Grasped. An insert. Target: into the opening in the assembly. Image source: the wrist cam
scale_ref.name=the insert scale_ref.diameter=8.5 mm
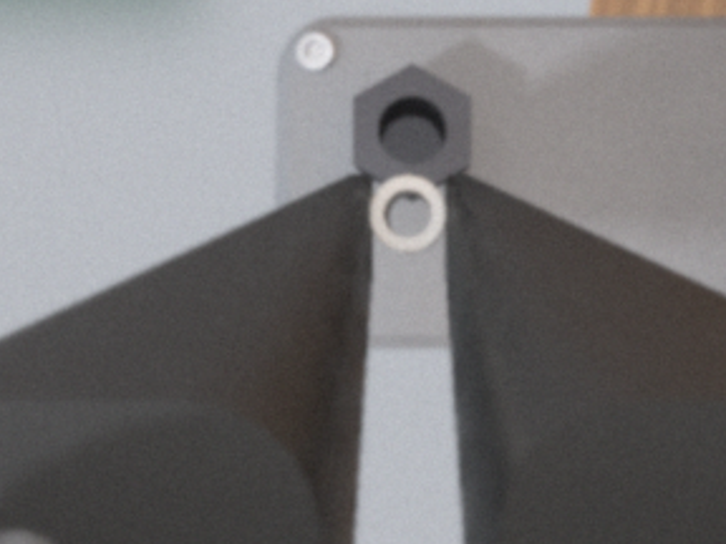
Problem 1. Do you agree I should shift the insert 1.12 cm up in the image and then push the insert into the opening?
Yes. It's already straight, so go ahead.

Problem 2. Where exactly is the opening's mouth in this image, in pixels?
(412, 130)

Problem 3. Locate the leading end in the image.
(410, 218)

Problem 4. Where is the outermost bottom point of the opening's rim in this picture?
(412, 164)

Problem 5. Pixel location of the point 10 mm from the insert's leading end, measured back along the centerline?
(408, 215)

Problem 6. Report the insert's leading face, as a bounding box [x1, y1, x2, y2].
[376, 183, 445, 252]

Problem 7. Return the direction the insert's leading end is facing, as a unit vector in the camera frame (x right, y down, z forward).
[0.02, 0.09, 1.00]

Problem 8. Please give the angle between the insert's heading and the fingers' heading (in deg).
19

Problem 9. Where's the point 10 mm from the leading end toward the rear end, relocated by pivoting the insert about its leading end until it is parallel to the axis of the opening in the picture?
(410, 215)

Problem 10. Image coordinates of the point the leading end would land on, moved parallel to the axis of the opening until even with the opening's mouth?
(410, 219)
